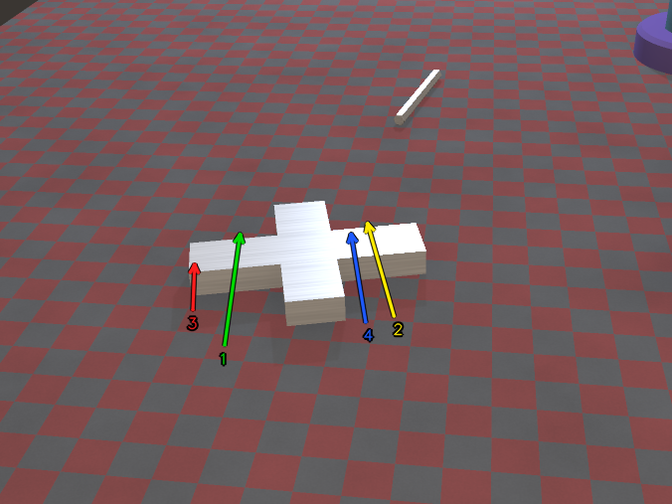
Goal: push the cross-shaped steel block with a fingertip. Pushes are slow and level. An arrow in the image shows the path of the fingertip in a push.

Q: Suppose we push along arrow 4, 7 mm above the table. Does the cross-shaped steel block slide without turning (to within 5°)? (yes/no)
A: no
